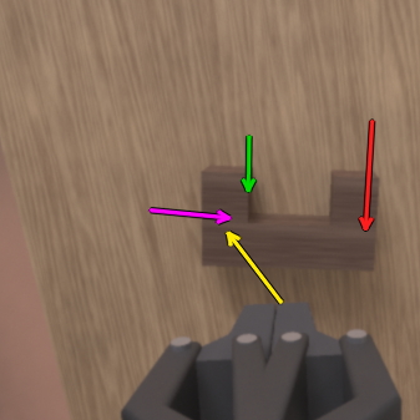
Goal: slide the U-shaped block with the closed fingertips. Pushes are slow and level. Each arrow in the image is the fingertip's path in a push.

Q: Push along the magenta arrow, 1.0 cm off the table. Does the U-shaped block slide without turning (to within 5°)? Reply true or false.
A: true

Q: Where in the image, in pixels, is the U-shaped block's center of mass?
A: (290, 224)

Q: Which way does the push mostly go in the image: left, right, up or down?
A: right
